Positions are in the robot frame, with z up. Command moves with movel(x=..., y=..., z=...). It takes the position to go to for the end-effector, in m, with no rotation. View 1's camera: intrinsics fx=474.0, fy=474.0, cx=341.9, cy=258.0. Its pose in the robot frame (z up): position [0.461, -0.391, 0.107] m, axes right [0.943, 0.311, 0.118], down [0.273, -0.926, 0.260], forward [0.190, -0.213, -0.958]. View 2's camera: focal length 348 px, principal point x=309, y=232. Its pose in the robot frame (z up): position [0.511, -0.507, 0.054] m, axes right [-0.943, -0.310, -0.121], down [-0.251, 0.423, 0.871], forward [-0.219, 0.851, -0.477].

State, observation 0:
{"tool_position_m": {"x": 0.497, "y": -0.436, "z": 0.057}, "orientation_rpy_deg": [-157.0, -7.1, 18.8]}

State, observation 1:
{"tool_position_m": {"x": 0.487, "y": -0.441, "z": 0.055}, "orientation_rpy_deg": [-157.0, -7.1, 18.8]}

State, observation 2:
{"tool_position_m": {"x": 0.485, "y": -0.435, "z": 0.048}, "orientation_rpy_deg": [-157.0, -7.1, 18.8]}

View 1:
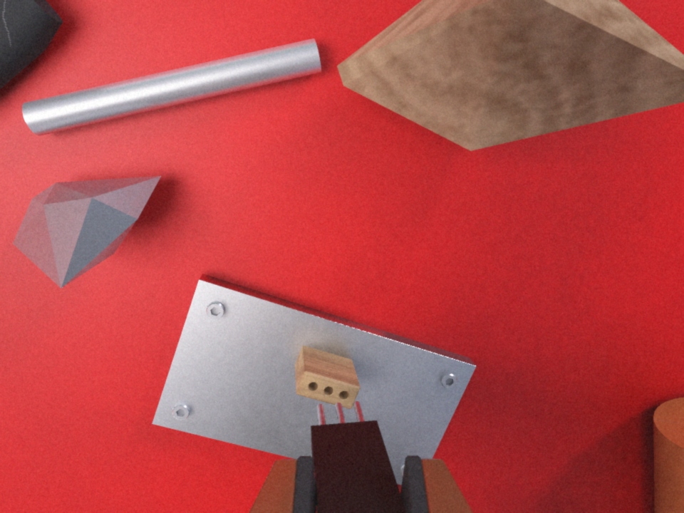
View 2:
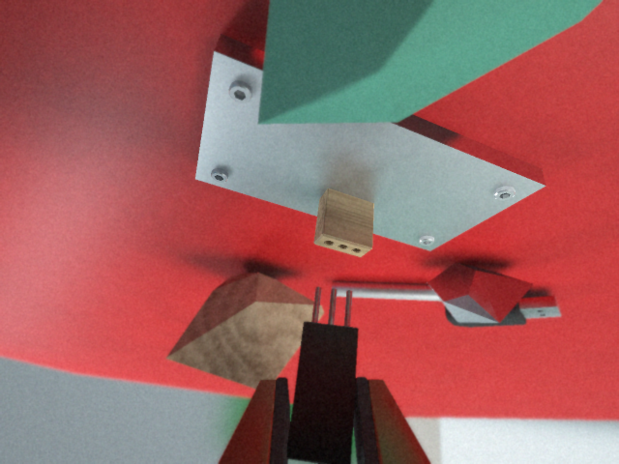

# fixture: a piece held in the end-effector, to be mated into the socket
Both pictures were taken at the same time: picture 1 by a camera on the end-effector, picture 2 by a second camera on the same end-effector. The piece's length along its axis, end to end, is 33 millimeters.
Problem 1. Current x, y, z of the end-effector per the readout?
{"x": 0.485, "y": -0.435, "z": 0.048}

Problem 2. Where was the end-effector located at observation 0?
{"x": 0.497, "y": -0.436, "z": 0.057}

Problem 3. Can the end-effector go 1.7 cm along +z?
movel(x=0.485, y=-0.435, z=0.065)

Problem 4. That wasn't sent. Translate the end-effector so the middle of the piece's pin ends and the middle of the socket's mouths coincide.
movel(x=0.485, y=-0.438, z=0.038)
